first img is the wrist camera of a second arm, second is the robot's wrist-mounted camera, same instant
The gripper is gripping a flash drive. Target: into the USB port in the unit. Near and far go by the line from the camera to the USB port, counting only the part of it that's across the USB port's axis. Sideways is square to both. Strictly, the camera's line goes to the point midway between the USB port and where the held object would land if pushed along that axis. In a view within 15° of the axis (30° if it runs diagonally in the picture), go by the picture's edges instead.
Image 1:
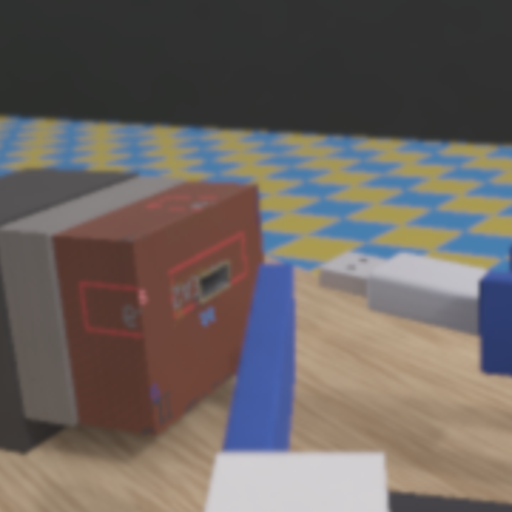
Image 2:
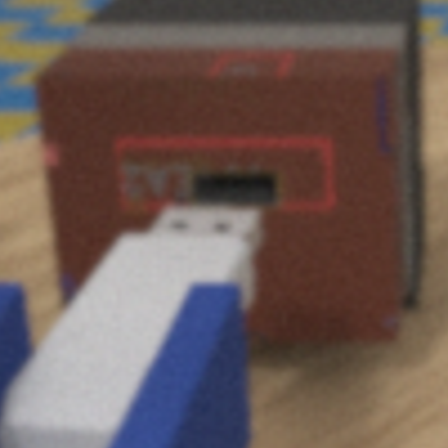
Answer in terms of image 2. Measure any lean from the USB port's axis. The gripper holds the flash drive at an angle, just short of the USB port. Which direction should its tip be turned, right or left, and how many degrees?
Left, 2.2 degrees
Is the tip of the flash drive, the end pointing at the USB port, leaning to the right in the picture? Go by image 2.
Yes
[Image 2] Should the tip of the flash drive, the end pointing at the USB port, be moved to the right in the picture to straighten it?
No
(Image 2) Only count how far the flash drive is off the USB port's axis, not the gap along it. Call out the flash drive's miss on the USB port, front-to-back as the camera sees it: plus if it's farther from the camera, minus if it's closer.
-5 mm
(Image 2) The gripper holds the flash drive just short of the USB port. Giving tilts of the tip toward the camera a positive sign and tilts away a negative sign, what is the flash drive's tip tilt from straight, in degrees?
+7.7°
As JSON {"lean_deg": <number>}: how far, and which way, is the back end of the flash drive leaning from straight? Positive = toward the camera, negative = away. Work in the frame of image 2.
{"lean_deg": -7.7}
